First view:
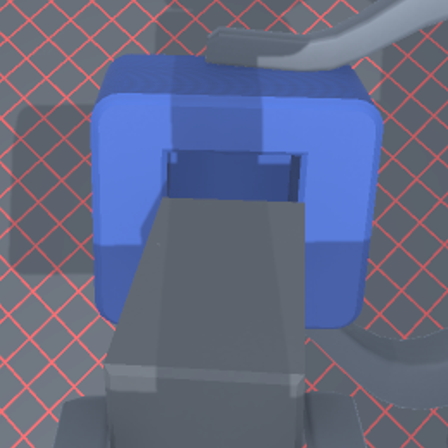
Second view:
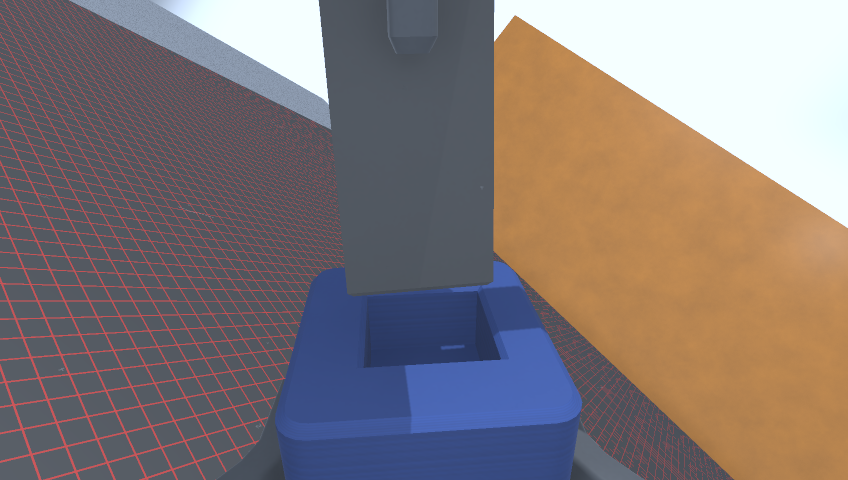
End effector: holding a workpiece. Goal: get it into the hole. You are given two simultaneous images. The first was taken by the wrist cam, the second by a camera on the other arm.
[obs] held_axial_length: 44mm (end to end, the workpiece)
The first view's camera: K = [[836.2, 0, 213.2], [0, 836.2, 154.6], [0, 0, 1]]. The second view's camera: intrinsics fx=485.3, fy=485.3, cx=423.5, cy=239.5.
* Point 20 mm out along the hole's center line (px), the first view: (236, 275)
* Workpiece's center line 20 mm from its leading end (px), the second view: (408, 151)
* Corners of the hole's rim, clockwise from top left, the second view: (367, 292), (477, 286), (501, 355), (363, 363)
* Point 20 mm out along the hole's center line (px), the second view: (426, 220)
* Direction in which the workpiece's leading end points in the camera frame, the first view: [0.10, -0.40, 0.91]
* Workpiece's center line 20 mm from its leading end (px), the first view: (222, 331)
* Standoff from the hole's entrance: 11.2 mm
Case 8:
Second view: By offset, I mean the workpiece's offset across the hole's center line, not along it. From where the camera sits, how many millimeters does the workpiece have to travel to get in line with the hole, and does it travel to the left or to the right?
2.2 mm, to the right
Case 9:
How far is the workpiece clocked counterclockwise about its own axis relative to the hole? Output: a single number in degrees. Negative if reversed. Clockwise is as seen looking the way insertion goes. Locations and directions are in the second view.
2
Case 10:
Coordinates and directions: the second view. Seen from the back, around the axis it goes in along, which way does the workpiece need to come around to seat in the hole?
Clockwise
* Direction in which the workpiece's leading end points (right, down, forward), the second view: [0.04, 0.95, 0.31]
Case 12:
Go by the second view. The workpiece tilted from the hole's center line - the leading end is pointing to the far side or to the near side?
Near side
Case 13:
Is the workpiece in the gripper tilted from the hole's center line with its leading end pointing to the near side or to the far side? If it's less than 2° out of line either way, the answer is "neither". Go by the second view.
Near side
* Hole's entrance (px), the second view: (427, 320)
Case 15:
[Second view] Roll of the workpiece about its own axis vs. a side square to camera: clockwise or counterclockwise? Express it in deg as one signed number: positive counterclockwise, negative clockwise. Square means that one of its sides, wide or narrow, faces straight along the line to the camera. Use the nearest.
5
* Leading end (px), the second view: (414, 267)
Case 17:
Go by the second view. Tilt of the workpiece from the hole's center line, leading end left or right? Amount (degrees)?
2° right
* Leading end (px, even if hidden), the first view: (233, 259)
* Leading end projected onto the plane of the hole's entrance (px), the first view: (231, 227)
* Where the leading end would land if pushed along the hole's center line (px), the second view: (415, 321)
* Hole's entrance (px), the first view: (232, 216)
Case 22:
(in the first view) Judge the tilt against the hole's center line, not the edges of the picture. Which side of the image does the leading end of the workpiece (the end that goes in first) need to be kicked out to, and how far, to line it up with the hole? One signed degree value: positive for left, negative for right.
7°
